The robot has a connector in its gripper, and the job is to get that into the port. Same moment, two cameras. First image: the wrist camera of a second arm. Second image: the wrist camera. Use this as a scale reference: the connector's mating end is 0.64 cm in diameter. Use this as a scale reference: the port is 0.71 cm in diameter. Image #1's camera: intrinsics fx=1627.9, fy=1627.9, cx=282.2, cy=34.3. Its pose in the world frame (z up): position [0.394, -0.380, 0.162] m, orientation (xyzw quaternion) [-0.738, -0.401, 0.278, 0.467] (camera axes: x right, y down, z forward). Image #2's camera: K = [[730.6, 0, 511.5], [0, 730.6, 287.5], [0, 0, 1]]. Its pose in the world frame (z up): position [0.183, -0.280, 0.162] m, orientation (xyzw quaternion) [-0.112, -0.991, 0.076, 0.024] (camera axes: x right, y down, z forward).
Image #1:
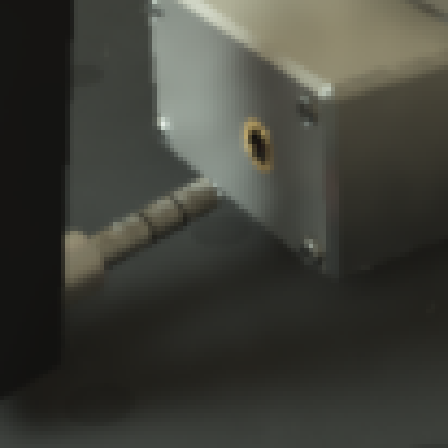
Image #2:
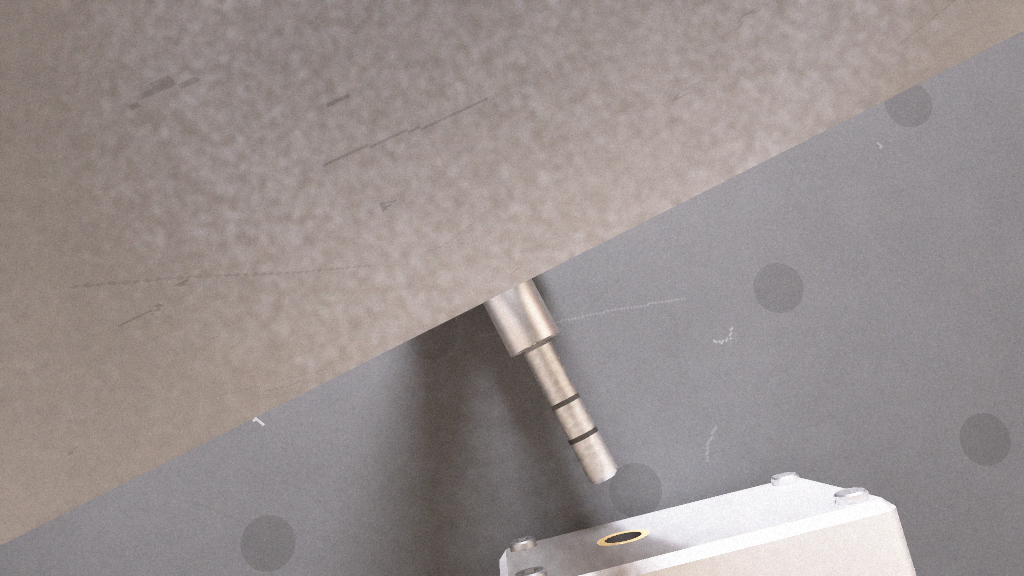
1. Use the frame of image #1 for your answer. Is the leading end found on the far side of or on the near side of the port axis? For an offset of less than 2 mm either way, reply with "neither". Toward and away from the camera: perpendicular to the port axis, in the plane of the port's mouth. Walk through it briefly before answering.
Image #1: leading end at (211, 192), port at (258, 146)
Image #2: leading end at (605, 478), port at (623, 537)
Let g be the gap along the axis, d the offset away from image #1's camera, and s the offset downward in image #1
s ≈ 5.4 mm
In image #1 it looks 10.8 mm out along the axis: 0.9 g + 0.44 d = 10.8
In image #2 it looks -0.6 mm across the axis (right is positive): 0.77 d - 0.64 s = -0.6
Solving: g = 10.2 mm, d = 3.7 mm
Answer: far side

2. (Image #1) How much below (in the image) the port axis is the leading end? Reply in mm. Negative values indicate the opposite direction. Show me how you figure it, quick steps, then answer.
Leading end at (211, 192), port at (258, 146)
Gap along the axis ≈ 10.3 mm
Pushed straight in, it lands at (259, 176)
Its miss has a component of 29.2 px toward the bottom of the picture
Scale that way ≈ 5.42 px/mm
Offset = 29.2 / 5.42 = 5.4 mm
Answer: 5.4

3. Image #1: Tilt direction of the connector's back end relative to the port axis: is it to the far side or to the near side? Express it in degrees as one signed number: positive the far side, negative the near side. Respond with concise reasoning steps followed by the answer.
If it were straight, the connector would be seen about 66° from end-on
It's seen about 55° from end-on
Its back end leans 66 - 55 = 11° to the near side, so its leading end points to the far side
Answer: -11

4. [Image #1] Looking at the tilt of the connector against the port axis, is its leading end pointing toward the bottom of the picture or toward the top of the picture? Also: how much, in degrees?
up, 8°

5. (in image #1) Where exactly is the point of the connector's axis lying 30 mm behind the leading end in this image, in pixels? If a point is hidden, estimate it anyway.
(84, 261)

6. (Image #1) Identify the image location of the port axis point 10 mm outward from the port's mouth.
(211, 161)

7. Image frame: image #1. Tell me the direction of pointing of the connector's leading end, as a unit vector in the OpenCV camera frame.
[0.69, -0.33, 0.64]

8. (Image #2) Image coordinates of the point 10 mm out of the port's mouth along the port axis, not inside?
(610, 484)

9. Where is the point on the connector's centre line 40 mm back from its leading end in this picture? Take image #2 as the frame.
(512, 301)

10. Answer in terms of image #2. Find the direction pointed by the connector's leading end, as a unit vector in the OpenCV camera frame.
[0.46, 0.88, -0.14]

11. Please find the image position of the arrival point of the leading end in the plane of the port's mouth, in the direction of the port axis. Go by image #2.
(618, 531)
